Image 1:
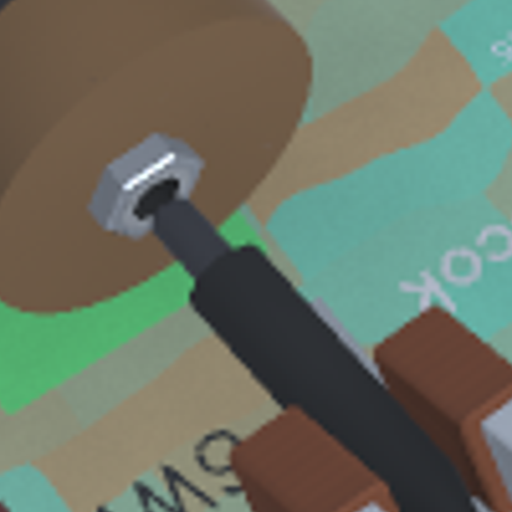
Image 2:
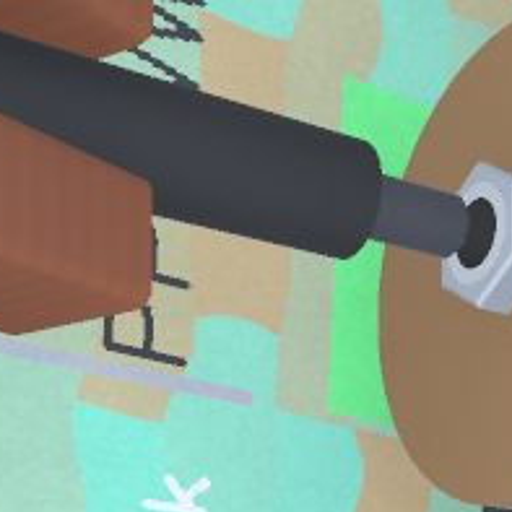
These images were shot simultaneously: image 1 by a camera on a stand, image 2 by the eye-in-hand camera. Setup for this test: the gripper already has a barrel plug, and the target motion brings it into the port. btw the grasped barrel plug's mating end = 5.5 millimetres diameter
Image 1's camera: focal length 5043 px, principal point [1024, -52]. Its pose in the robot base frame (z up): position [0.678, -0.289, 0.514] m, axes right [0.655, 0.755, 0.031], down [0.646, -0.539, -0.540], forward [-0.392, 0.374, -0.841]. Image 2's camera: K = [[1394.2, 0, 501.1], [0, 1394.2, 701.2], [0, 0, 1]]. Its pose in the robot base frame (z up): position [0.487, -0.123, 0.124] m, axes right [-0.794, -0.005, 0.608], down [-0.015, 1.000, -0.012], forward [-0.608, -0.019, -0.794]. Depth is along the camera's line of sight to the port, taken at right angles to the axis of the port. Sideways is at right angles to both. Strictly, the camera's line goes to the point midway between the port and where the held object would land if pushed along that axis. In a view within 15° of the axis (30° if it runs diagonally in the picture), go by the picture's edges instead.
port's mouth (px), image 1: [156, 198]
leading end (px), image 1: [166, 211]
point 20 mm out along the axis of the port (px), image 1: [263, 319]
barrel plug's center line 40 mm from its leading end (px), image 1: [385, 456]
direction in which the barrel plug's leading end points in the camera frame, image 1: [-0.66, -0.64, 0.39]
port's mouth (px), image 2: [475, 233]
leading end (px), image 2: [456, 228]
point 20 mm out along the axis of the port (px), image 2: [277, 179]
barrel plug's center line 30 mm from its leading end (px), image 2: [136, 142]
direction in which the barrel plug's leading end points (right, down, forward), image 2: [0.79, 0.01, 0.61]
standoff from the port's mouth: 2.0 mm
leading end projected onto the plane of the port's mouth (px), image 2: [474, 233]
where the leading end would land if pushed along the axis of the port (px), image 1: [156, 199]
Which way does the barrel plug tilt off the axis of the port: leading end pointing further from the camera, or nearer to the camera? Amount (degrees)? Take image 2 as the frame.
0°
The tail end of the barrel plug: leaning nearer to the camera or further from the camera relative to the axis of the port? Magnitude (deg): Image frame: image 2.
0°
